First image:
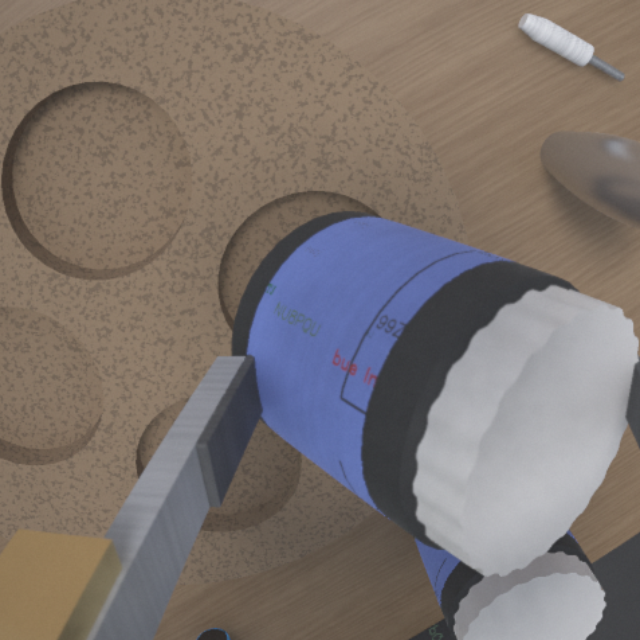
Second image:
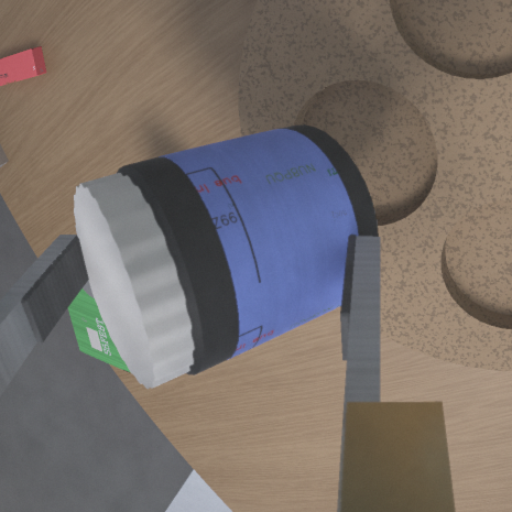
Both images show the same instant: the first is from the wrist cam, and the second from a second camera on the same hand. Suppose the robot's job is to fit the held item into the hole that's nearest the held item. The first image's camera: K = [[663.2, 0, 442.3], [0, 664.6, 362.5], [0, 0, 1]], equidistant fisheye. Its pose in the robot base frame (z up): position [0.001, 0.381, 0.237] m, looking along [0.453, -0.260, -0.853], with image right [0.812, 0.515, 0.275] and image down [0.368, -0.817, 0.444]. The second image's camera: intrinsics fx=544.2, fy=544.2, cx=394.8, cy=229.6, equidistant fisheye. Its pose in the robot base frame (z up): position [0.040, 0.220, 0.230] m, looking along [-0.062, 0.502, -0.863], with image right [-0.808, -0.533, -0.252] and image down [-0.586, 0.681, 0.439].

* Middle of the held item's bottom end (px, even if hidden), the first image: (329, 325)
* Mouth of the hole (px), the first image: (313, 284)
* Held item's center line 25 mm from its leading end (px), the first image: (389, 356)
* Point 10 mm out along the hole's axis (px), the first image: (316, 295)
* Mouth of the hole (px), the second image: (361, 156)
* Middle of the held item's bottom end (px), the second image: (318, 214)
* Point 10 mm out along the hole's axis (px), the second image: (353, 164)
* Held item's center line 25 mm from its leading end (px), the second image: (259, 235)
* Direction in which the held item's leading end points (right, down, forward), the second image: [0.70, -0.28, 0.66]
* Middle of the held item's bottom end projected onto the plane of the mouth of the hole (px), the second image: (360, 168)
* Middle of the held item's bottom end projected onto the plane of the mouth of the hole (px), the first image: (312, 269)
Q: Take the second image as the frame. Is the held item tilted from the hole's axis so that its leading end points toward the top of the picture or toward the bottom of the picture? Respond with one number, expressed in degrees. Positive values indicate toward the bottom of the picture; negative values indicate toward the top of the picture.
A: 3
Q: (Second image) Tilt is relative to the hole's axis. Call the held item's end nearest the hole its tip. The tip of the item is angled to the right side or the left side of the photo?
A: It is angled to the right side.
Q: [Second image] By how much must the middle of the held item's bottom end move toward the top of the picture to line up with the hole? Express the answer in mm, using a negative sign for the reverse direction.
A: 5.4
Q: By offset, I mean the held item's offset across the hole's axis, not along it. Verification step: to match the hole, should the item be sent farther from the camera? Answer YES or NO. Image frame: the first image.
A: YES
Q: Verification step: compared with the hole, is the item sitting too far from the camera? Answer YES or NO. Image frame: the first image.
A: NO
